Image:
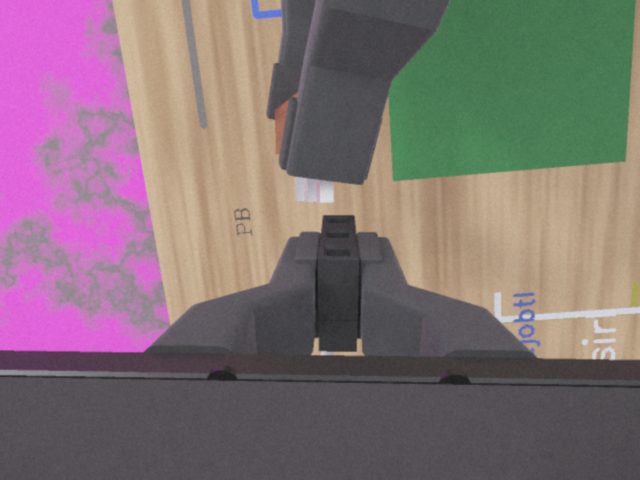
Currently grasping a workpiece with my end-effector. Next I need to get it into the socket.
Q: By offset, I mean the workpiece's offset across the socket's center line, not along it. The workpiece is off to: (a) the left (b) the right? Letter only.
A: a

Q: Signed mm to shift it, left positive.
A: -6.9 mm

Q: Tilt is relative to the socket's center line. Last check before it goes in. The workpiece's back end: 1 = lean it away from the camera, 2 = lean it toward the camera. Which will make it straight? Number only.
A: 2

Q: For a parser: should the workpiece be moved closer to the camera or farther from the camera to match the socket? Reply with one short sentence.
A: It should be moved closer to the camera.

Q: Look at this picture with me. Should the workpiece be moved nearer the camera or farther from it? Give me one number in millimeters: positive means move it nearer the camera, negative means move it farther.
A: +17.3 mm
